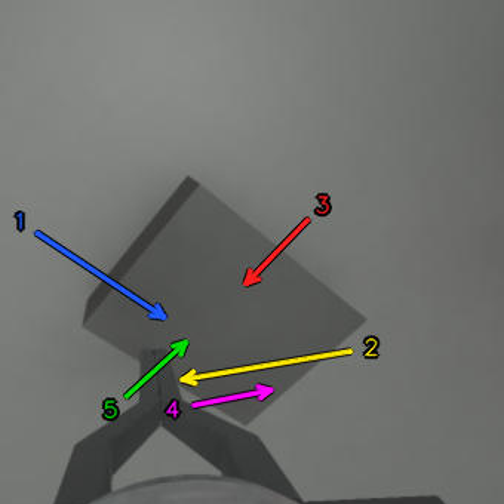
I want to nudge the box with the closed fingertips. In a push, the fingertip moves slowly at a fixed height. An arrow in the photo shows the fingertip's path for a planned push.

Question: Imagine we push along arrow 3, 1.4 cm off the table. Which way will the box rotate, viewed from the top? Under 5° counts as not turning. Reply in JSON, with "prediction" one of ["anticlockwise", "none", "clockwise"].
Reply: {"prediction": "none"}
